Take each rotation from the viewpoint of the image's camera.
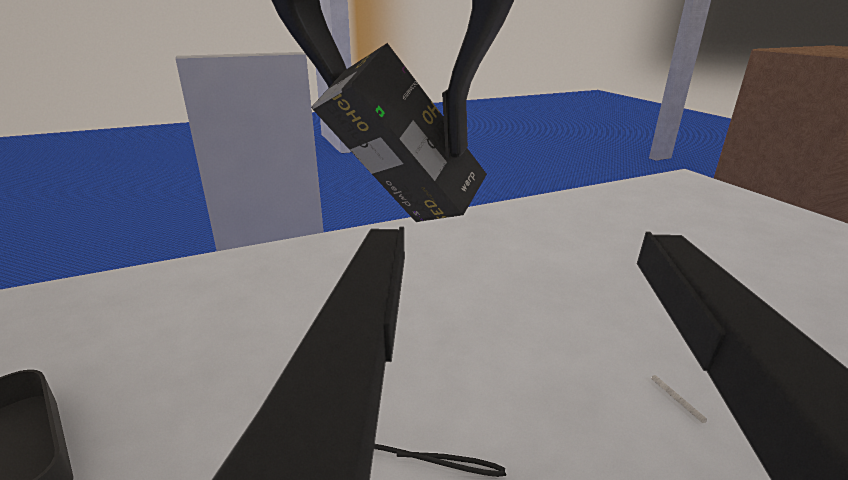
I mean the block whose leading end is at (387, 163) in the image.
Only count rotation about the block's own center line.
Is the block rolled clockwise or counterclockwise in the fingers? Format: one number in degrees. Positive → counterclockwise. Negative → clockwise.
27
